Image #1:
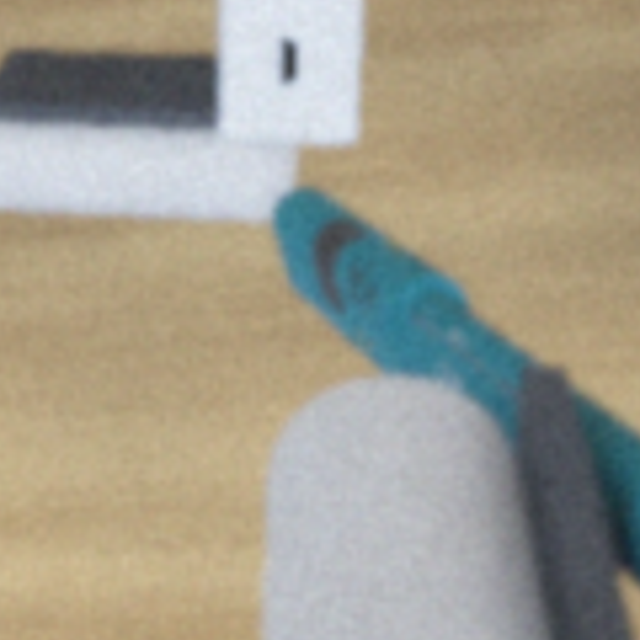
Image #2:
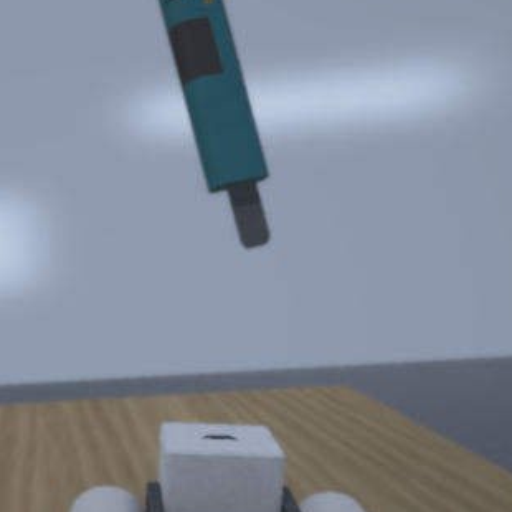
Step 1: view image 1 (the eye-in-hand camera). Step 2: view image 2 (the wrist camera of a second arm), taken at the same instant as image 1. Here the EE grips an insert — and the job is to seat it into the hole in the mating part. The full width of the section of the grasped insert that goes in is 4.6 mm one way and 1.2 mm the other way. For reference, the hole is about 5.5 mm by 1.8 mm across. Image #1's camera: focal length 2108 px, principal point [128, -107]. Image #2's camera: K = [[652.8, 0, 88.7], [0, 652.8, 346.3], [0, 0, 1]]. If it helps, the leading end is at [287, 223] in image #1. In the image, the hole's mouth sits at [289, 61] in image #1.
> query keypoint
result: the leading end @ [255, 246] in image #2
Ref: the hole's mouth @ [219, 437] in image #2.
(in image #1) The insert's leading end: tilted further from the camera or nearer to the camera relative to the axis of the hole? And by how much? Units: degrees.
further, 16 deg
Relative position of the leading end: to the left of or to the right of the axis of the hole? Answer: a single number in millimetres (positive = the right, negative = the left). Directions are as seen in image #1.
-0.3
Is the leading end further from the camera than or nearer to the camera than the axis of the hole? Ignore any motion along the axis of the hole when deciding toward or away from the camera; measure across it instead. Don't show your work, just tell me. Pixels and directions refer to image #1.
further
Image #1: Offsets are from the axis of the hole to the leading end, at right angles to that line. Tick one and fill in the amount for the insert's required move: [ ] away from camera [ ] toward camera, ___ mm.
Toward camera, 3.2 mm
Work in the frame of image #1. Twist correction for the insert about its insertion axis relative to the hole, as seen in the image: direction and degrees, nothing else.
clockwise 17°
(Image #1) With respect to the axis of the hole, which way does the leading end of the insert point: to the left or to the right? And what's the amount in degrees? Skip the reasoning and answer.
left, 11 deg
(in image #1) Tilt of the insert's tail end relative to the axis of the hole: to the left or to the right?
right
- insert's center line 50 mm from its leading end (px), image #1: [461, 364]
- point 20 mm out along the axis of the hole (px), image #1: [290, 148]
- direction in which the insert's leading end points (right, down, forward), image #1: [-0.12, -0.01, 0.99]
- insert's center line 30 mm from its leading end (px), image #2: [200, 36]
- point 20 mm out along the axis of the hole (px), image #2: [227, 301]
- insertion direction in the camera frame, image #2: [-0.02, 0.98, 0.20]
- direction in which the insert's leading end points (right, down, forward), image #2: [0.25, 0.97, -0.01]
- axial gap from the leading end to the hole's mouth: 27.7 mm
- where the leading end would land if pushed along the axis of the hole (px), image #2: [242, 438]
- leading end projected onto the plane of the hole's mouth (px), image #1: [286, 94]
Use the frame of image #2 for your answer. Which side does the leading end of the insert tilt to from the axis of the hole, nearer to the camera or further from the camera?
nearer
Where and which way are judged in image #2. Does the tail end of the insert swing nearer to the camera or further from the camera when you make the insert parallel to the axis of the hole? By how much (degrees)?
nearer, 8 deg
